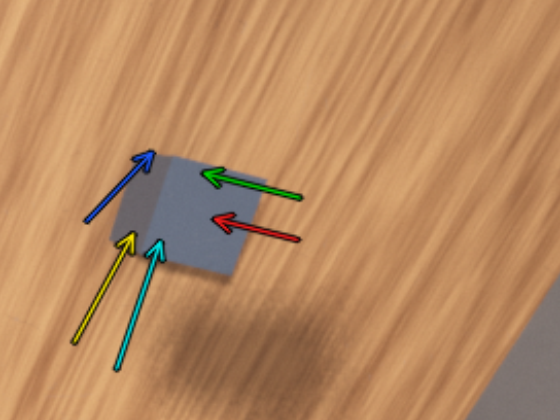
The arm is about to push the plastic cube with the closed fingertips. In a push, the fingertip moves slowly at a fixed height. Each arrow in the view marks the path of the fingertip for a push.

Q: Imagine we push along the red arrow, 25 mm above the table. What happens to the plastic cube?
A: It slides along with almost no turn.
